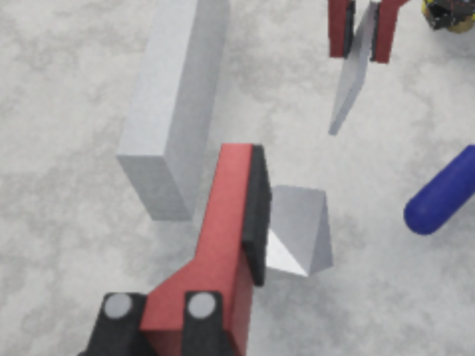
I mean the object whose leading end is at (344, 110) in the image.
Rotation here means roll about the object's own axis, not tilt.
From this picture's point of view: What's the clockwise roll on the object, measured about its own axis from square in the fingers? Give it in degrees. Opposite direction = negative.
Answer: +17.2
